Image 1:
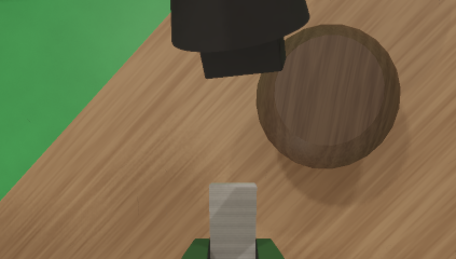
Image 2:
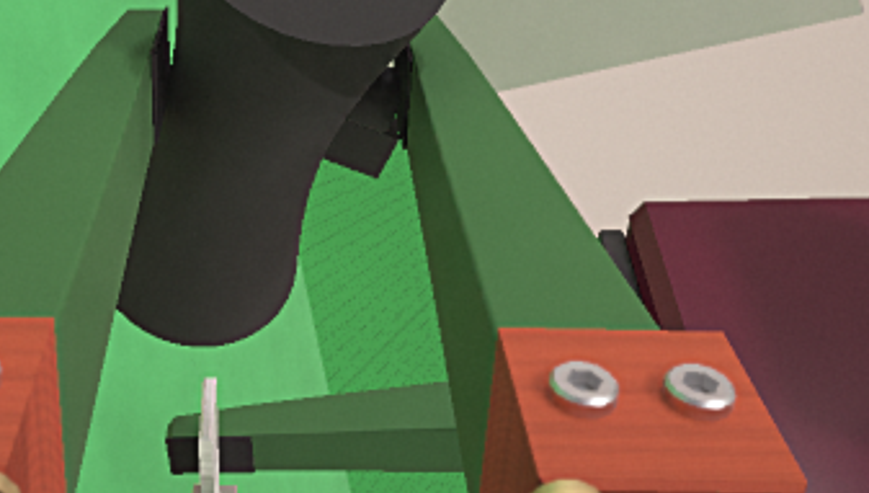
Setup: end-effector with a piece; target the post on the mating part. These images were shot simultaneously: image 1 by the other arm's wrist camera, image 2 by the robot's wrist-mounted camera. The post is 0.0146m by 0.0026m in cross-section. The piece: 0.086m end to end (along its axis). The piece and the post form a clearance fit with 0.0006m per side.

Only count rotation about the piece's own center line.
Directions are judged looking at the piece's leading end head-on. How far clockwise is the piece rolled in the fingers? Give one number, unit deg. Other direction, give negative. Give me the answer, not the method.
-13.3
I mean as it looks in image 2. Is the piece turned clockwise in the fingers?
yes
